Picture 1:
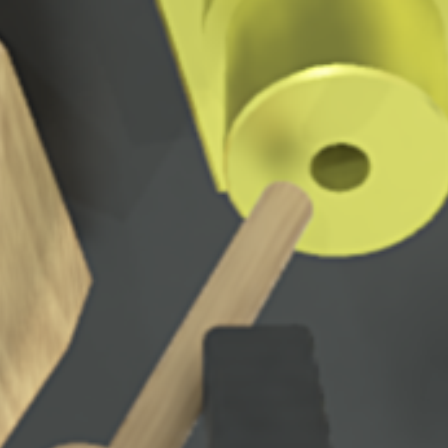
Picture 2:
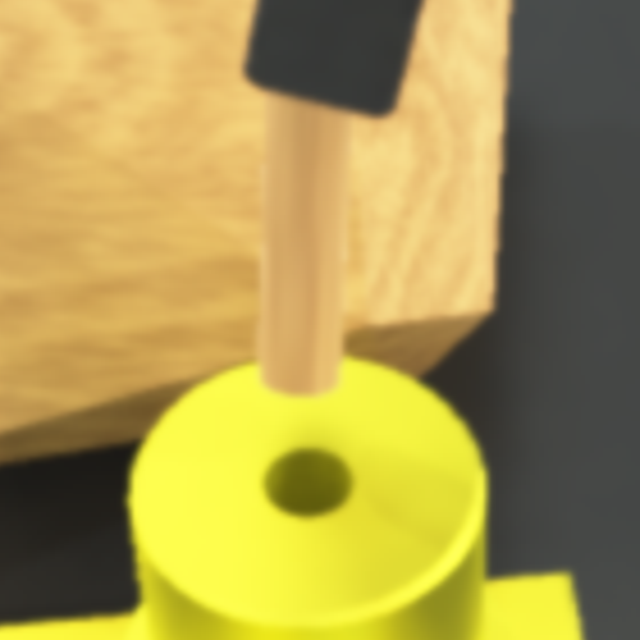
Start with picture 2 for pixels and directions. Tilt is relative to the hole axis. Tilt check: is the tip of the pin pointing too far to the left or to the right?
left
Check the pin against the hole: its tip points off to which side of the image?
Left
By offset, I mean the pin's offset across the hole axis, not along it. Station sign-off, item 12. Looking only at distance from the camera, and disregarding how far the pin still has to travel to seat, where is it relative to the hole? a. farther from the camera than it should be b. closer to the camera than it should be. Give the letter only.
a
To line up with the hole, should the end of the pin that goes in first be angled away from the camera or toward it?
away
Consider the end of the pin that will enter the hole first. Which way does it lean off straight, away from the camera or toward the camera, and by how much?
Toward the camera, 20°
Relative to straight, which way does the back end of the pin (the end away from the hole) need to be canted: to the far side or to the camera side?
Camera side
